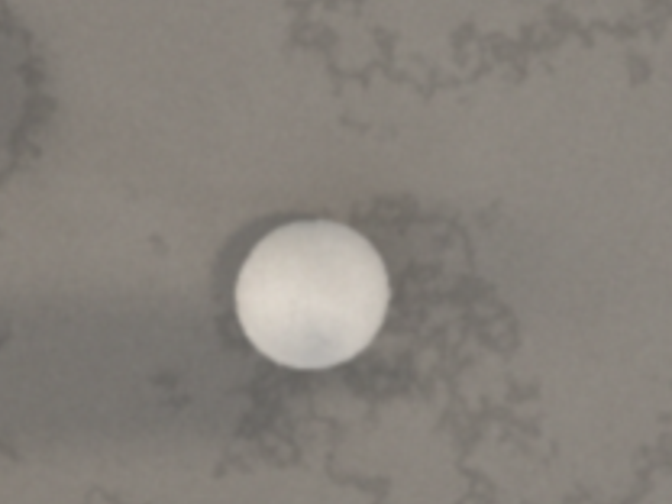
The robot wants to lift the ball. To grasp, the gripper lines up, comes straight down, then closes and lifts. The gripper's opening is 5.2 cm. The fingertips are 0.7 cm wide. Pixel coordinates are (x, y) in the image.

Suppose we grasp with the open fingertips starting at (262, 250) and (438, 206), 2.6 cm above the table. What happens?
A finger hits the ball on the way in.
